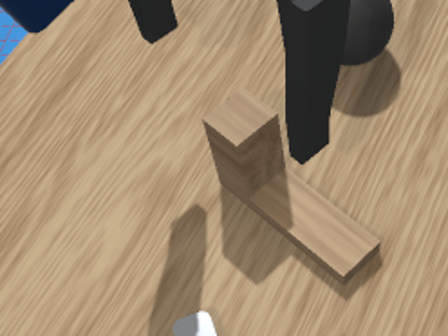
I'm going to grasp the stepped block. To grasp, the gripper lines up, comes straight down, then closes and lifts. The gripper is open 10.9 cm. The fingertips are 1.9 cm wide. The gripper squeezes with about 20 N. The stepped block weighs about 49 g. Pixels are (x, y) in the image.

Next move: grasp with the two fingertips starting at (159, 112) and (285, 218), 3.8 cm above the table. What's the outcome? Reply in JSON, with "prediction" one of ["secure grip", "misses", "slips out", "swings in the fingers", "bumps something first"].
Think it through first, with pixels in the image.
Way in: clear.
The fingers overlap it by 2.5 cm from their tips.
Width at the pads: 2.7 cm
Once gripped, the pads press on it head-on.
Weight: about 49 g
Center of mass: (269, 175), 2.3 cm horizontally from the middle of where it's gripped
The pads can hold that.
Answer: {"prediction": "secure grip"}
